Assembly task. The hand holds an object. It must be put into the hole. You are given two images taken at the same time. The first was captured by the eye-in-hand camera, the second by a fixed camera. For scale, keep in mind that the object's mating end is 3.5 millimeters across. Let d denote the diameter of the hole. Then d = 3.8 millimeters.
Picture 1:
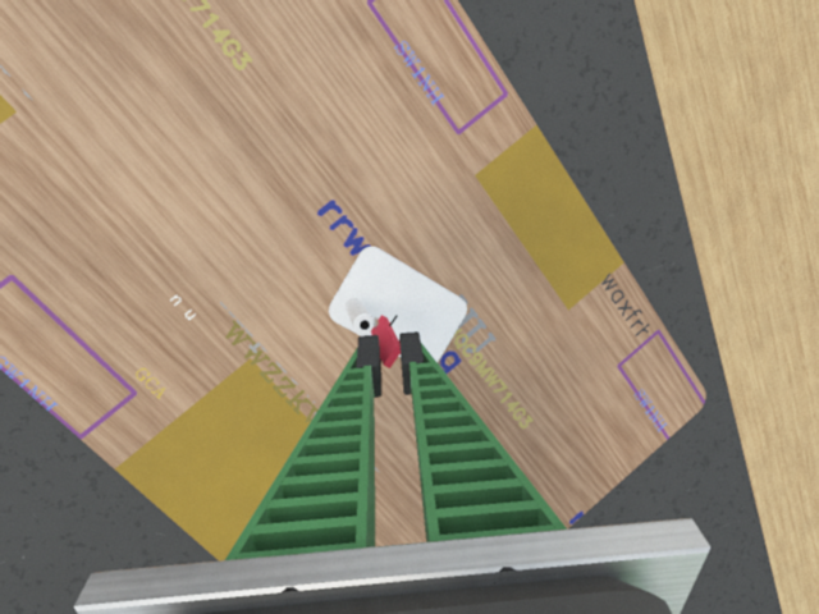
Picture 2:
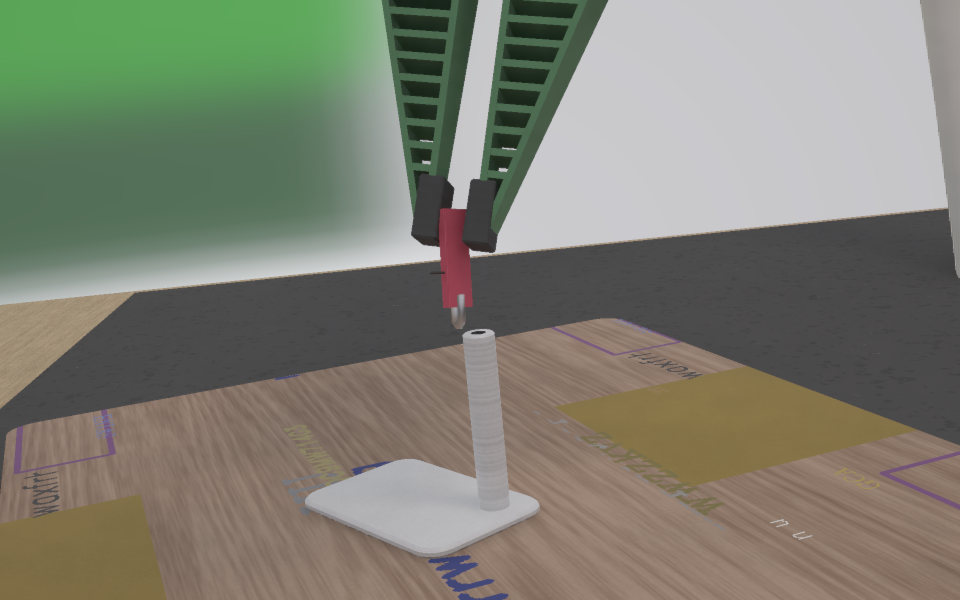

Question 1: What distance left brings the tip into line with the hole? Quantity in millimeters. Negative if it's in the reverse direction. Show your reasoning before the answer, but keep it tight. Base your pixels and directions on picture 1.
Tip at (376, 318), hole at (364, 325)
Gap along the axis ≈ 1.7 mm
Pushed straight in, it lands at (375, 317)
Its miss has a component of 11.1 px right
Scale that way ≈ 2.79 px/mm
Offset = 11.1 / 2.79 = 4.0 mm
=> 4.0
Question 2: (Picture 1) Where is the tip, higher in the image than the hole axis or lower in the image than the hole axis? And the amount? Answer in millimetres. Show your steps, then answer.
Tip at (376, 318), hole at (364, 325)
Gap along the axis ≈ 1.7 mm
Pushed straight in, it lands at (375, 317)
Its miss has a component of 6.7 px toward the top of the picture
Scale that way ≈ 2.76 px/mm
Offset = 6.7 / 2.76 = 2.4 mm
=> 2.4 mm higher
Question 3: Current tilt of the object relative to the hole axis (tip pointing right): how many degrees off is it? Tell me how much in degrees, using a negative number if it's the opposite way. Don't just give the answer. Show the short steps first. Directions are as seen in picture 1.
Tip at (376, 318)
20 mm back along its center line: (387, 343)
If it were straight, that would be at (384, 329)
The difference has a component of 2.4 px right
At about 3.16 px/mm, that's 2.4 / 3.16 = 0.8 mm
Its tail end leans asin(0.8 / 20) = 2° that way, so its tip points left
=> -2
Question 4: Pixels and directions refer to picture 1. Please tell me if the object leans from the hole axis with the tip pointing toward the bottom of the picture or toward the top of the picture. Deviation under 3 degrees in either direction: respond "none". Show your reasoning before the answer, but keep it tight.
Tip at (376, 318)
20 mm back along its center line: (387, 343)
If it were straight, that would be at (384, 329)
The difference has a component of 14.3 px toward the bottom of the picture
At about 3.12 px/mm, that's 14.3 / 3.12 = 4.6 mm
Its tail end leans asin(4.6 / 20) = 13° that way, so its tip points toward the top of the picture
=> Up
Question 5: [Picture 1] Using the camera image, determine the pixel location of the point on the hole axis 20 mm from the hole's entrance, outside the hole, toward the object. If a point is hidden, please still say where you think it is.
(371, 336)
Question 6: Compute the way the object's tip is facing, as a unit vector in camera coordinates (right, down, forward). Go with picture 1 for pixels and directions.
[-0.24, -0.37, 0.90]
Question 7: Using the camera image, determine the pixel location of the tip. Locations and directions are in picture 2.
(459, 328)
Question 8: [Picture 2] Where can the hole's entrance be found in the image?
(478, 332)
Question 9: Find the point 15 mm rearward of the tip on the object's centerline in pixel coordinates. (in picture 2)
(455, 267)
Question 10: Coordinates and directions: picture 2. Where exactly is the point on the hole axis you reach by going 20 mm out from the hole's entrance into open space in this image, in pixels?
(470, 252)
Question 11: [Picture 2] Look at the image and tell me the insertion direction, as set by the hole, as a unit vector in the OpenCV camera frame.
[0.09, 0.98, 0.20]
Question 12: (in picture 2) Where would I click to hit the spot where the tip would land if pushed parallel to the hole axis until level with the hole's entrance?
(459, 335)
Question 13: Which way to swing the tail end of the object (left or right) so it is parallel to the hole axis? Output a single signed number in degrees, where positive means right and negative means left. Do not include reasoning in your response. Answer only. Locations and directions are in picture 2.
-2
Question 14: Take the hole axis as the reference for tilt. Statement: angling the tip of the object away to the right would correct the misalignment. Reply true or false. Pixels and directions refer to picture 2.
true
